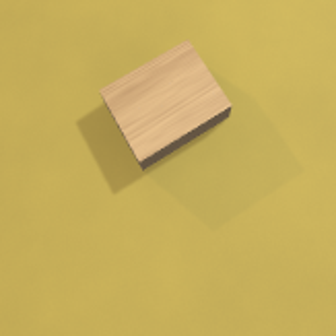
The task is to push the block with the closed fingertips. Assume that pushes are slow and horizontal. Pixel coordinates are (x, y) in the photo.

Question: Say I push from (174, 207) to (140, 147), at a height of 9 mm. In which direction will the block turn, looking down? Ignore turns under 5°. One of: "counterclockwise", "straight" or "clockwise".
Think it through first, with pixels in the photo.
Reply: In the photo, it goes mostly up.
The center of mass is at (165, 103).
The push's line passes left of the center of mass.
Pushing up, left of the center of mass, turns it clockwise.
Answer: clockwise
